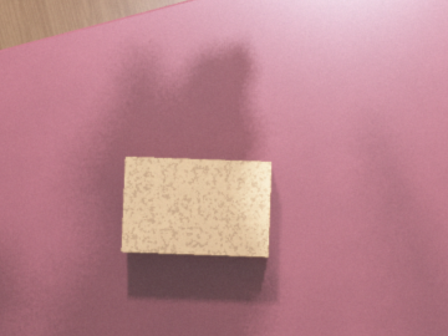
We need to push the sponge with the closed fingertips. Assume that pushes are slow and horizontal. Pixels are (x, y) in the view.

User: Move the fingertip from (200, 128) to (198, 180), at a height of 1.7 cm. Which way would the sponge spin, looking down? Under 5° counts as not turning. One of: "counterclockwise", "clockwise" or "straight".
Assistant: straight
